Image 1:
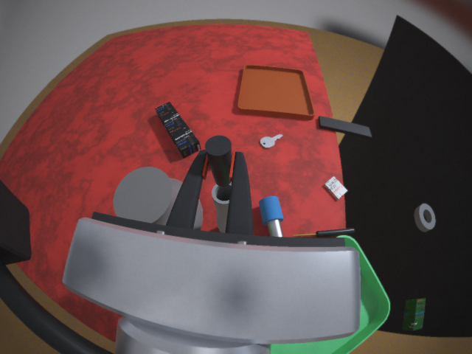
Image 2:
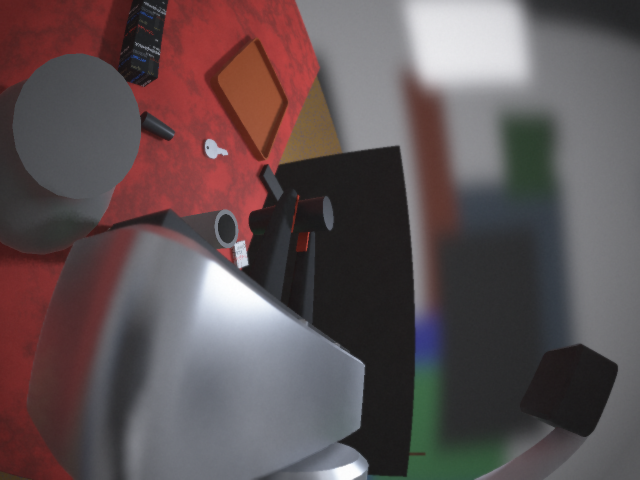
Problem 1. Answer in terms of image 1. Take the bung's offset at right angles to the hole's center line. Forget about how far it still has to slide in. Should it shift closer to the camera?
Yes
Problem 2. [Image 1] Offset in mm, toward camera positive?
-1.5 mm
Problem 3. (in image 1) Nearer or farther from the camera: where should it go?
nearer
